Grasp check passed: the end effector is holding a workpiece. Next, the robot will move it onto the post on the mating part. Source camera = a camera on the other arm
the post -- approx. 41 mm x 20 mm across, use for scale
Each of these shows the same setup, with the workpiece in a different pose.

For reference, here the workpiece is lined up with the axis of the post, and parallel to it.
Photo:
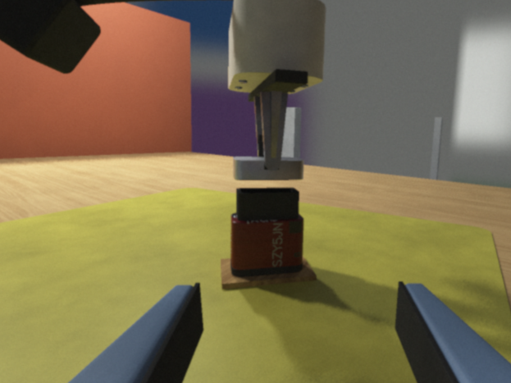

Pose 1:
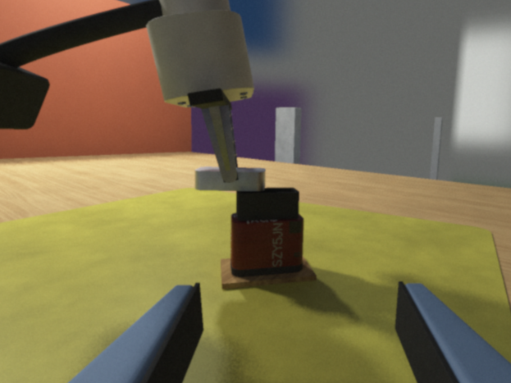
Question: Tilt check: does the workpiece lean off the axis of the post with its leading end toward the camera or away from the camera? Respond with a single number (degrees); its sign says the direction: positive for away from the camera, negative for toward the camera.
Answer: 0

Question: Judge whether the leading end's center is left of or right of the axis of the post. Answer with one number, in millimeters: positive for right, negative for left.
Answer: -24.5
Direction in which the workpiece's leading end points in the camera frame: [-0.03, 0.99, 0.14]
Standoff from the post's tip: 0.1 mm

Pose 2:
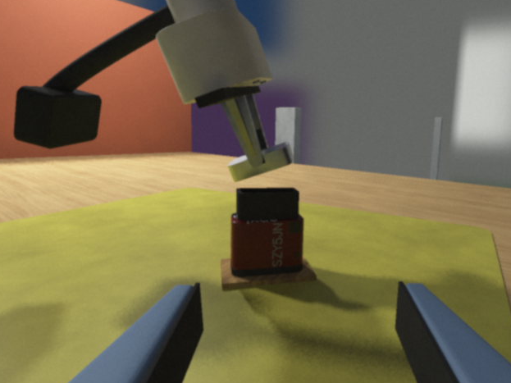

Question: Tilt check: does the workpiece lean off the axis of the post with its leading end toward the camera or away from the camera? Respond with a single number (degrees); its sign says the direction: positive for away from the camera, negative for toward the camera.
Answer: 5

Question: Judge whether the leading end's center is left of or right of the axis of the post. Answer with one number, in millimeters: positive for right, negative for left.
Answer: -2.3
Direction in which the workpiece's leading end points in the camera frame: [0.32, 0.91, 0.25]
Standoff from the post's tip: 11.3 mm

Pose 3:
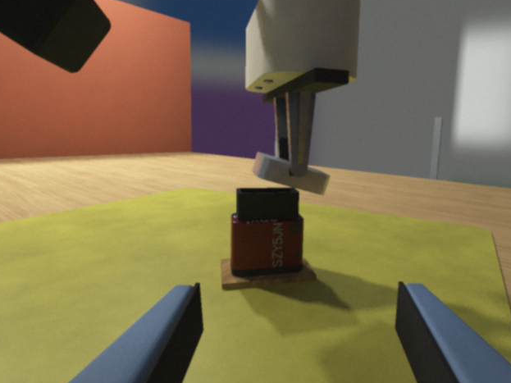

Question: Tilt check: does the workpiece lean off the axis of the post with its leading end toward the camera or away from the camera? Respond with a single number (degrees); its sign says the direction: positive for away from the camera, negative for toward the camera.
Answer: -1

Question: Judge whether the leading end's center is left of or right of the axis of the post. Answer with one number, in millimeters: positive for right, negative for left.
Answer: 13.1
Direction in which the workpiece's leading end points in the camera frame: [-0.31, 0.95, 0.09]
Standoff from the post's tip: 7.7 mm

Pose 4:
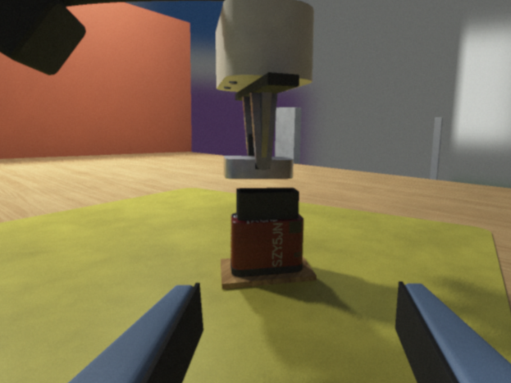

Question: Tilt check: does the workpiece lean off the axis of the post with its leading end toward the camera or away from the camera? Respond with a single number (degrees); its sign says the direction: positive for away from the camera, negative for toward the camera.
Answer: 0

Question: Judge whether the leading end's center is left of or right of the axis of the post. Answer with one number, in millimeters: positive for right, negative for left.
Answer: -6.7
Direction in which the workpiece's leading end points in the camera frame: [-0.04, 0.99, 0.13]
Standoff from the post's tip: 8.6 mm

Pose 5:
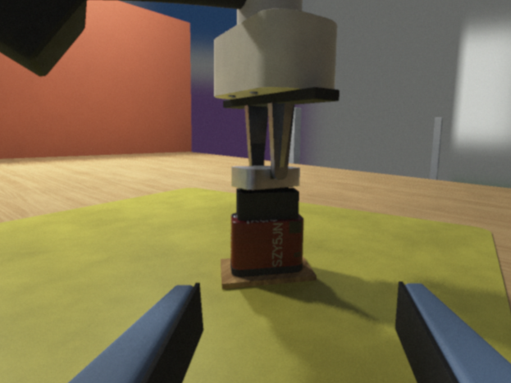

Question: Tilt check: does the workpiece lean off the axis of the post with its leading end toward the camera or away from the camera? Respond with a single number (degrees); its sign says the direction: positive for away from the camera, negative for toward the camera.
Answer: -2

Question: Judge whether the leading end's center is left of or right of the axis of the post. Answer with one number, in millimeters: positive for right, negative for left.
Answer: -0.8
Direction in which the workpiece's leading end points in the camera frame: [-0.04, 0.99, 0.09]
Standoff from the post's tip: 2.4 mm

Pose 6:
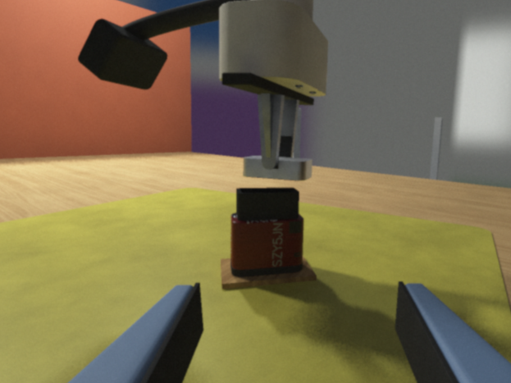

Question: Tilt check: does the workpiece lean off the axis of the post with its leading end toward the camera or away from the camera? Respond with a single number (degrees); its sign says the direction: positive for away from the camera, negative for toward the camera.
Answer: 0

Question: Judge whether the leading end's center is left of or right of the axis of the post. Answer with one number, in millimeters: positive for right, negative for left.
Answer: 6.8
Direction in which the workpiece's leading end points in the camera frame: [-0.03, 0.99, 0.14]
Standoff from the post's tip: 8.2 mm

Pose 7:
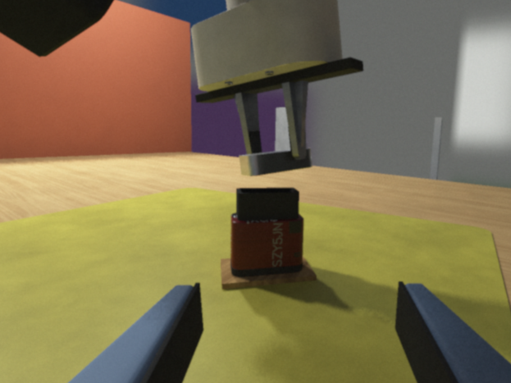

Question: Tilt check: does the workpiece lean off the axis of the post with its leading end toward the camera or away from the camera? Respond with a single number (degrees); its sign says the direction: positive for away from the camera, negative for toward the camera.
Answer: -2

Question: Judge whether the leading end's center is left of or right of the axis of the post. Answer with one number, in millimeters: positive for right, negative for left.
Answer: 6.3
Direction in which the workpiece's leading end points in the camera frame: [0.10, 0.99, 0.11]
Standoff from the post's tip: 13.4 mm
